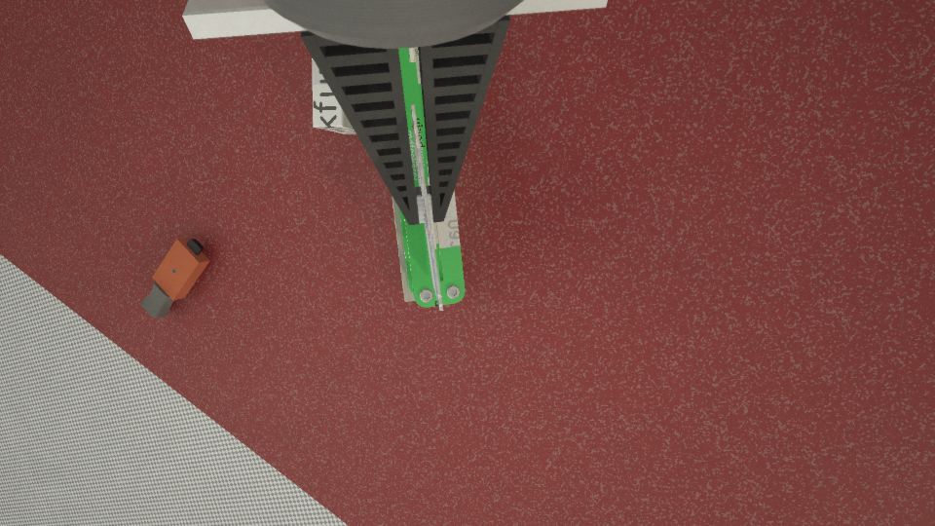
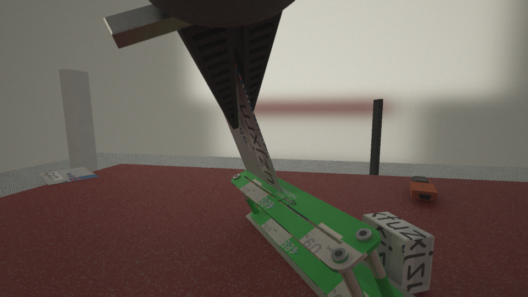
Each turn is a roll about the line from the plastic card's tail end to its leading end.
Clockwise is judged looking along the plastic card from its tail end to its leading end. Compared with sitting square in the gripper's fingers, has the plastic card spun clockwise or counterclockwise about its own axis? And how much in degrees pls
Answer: 1° counterclockwise
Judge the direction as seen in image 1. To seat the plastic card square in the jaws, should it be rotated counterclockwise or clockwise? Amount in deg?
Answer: 1° clockwise
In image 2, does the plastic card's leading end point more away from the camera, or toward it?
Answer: Away
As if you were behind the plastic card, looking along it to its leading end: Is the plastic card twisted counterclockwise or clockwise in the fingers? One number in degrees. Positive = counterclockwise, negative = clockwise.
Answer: 1
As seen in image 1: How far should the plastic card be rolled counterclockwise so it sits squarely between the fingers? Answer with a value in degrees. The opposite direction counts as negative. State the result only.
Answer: -1
